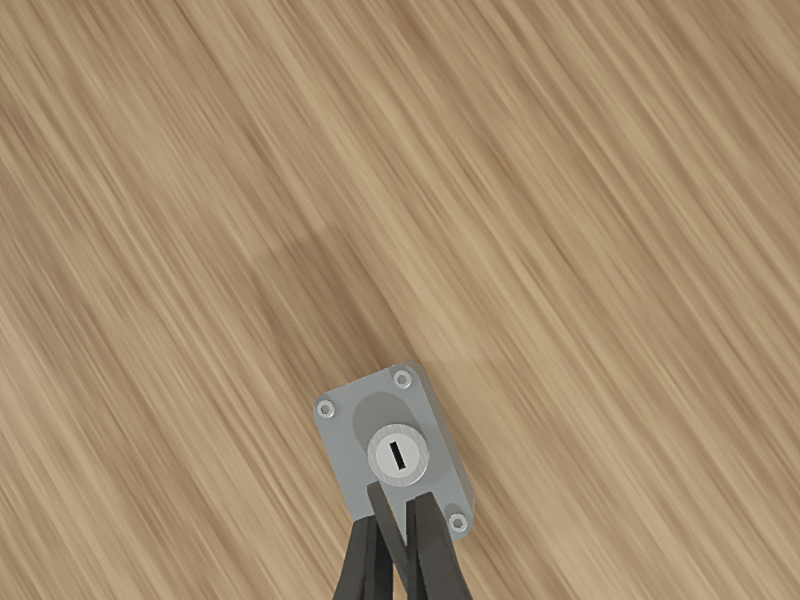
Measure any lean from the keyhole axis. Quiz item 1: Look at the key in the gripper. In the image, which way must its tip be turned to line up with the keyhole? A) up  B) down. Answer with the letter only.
A

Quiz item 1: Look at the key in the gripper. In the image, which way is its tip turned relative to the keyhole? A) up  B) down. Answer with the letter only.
B

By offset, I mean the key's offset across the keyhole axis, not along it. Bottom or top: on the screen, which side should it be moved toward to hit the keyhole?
top

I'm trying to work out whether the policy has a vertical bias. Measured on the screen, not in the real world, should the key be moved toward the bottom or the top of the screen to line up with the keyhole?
Top

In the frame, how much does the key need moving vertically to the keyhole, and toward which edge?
8 mm, toward the top edge

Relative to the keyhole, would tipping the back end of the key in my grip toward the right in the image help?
No

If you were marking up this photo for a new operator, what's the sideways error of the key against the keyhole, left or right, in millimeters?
Right, 3 mm

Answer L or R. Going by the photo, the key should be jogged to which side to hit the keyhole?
L

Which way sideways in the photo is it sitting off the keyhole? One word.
right
